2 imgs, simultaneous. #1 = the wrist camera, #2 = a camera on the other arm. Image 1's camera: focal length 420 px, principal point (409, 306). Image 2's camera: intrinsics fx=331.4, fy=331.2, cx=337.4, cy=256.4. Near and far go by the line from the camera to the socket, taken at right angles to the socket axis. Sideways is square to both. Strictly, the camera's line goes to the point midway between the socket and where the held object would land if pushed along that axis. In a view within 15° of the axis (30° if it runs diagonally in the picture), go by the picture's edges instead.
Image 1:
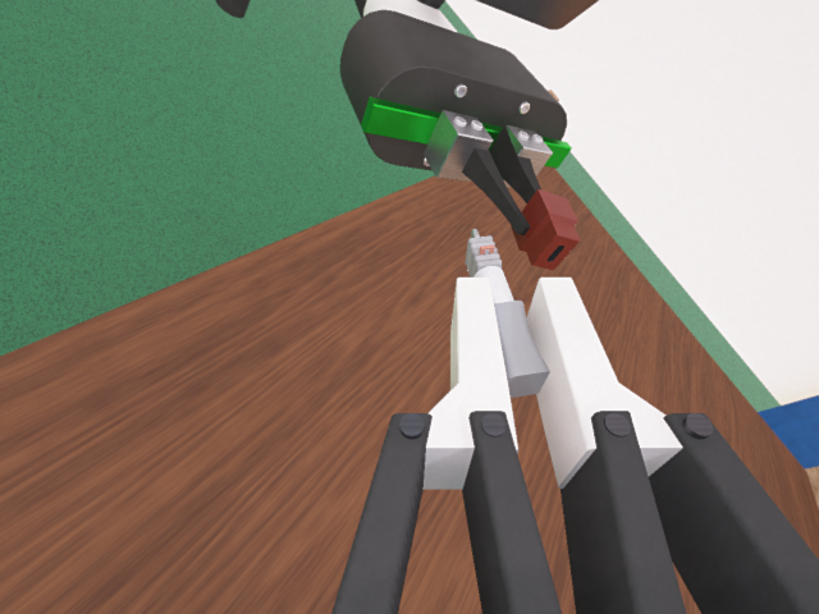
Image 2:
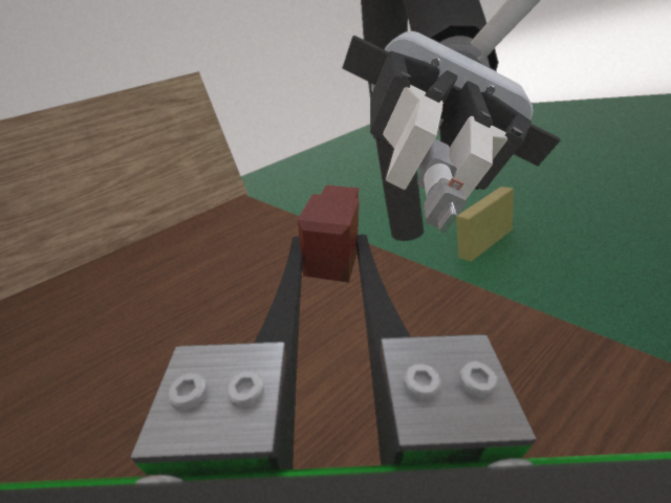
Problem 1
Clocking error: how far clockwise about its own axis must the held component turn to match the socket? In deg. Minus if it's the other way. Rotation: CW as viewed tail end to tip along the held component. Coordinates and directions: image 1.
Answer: +22
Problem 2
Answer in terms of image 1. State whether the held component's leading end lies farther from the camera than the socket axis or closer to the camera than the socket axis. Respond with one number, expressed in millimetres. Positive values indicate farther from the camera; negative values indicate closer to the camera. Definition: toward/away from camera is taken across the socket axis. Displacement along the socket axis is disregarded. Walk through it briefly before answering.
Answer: Image 1: tip at (473, 236), socket at (555, 253)
Image 2: tip at (448, 223), socket at (342, 208)
Let g be the gap along the axis, d the offset away from image 1's camera, and s the offset to the right in image 1
s ≈ -23.0 mm
In image 1 it looks -15.2 mm out along the axis: 0.75 g + 0.66 d + 0.07 s = -15.2
In image 2 it looks 7.6 mm out along the axis: 0.54 g - 0.76 d + 0.38 s = 7.6
Solving: g = 0.5 mm, d = -21.2 mm
=> -21.2
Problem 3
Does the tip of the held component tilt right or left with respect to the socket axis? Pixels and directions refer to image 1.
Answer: Left
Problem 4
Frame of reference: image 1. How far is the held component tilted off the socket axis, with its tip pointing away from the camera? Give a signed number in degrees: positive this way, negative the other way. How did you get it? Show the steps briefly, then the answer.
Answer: If it were straight, the held component would be seen about 43° from end-on
It's seen about 46° from end-on
Its tail end leans 46 - 43 = 3° farther from the camera, so its tip points closer to the camera
=> -3
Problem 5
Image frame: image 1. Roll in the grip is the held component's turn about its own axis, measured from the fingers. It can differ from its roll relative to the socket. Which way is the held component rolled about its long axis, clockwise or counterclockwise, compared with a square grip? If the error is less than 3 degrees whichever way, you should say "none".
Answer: none
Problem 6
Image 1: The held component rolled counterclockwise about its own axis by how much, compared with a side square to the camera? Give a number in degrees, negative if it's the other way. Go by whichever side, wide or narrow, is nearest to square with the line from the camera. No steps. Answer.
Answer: -20
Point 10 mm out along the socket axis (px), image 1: (564, 274)
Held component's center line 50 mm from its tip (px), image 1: (522, 373)
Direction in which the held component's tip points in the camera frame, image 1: [-0.15, -0.79, 0.60]
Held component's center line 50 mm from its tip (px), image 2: (432, 157)
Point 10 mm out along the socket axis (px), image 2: (348, 193)
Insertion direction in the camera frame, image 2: [-0.21, 0.61, -0.76]
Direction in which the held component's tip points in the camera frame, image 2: [-0.13, 0.62, -0.78]
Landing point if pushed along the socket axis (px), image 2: (448, 224)
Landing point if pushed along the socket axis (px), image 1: (473, 236)
